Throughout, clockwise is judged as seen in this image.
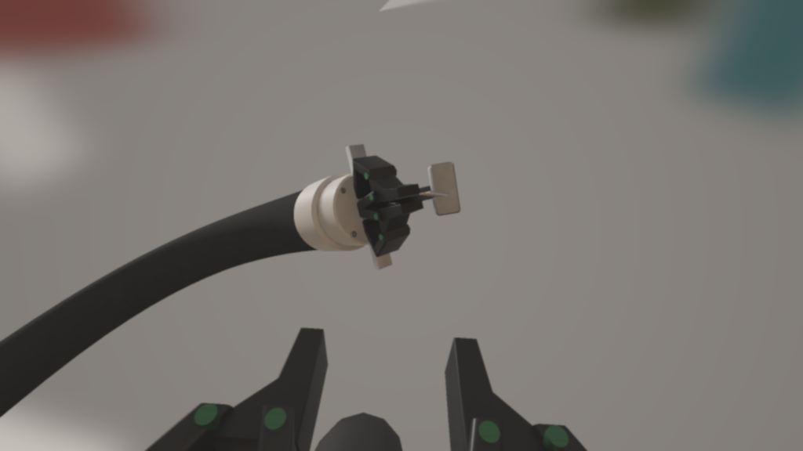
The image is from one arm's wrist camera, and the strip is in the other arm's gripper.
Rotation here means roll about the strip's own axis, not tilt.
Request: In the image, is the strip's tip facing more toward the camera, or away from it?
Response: Toward
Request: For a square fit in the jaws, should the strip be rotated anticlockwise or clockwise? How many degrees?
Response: 15.2° anticlockwise
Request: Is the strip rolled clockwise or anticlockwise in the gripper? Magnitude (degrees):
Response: 15.2° clockwise
